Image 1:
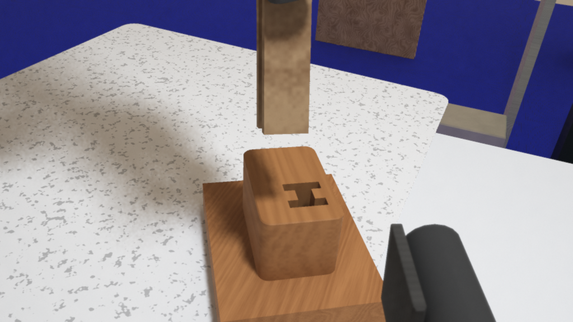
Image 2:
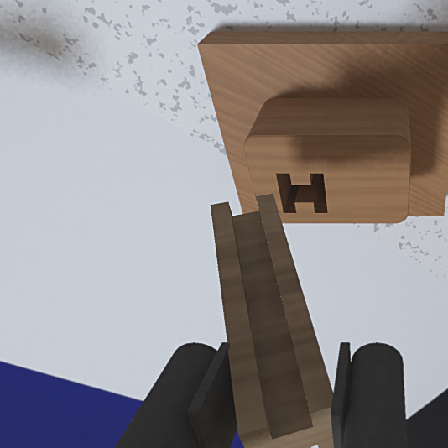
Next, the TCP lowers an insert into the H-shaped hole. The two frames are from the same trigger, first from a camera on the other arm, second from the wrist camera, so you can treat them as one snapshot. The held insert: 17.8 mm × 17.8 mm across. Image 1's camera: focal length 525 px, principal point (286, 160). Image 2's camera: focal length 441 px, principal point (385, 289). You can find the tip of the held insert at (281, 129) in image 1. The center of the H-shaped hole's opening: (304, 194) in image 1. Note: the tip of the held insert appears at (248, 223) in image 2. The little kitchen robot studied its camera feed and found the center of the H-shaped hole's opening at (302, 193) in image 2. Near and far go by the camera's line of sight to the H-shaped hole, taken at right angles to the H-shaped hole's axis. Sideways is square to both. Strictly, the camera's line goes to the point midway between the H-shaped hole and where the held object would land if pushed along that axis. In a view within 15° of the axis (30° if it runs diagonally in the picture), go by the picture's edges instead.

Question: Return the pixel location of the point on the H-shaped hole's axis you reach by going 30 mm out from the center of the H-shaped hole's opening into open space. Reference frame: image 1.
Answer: (310, 139)

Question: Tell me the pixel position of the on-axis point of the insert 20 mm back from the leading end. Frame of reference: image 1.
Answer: (282, 80)

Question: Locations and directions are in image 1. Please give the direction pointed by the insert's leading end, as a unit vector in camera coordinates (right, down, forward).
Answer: [-0.01, 0.97, 0.25]

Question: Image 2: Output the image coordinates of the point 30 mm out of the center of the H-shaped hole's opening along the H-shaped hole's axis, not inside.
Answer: (290, 240)

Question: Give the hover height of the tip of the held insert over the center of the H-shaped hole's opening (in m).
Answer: 0.0411

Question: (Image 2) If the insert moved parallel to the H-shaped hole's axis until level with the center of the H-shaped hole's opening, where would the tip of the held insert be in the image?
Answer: (273, 158)

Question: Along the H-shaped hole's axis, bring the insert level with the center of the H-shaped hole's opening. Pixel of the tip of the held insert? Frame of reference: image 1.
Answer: (276, 208)

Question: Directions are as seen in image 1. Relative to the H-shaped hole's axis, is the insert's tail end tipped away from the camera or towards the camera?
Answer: Away

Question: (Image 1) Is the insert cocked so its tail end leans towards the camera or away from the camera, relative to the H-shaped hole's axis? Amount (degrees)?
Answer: 19° away

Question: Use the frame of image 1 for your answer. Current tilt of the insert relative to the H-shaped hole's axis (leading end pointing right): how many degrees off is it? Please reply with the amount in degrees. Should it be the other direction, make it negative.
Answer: +4

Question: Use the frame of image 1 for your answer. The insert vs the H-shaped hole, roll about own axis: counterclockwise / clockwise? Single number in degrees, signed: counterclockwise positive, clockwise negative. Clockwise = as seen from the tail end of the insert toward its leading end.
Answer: 0

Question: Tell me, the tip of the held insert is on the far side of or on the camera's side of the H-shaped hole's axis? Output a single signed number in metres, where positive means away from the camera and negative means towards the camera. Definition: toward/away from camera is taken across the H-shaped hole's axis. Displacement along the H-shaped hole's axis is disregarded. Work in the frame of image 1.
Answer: -0.0124

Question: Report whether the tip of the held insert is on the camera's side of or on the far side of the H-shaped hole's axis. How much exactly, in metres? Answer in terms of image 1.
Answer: 0.0124 m to the camera's side

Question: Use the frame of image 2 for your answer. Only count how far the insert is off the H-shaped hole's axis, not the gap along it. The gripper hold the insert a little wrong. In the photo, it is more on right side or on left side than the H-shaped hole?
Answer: Left side

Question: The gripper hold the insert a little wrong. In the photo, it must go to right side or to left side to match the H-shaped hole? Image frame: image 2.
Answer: Right side

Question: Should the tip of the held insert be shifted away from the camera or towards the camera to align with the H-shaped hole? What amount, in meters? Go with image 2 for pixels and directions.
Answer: 0.0104 m away

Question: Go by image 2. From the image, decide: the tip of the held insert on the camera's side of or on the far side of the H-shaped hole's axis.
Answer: Camera's side
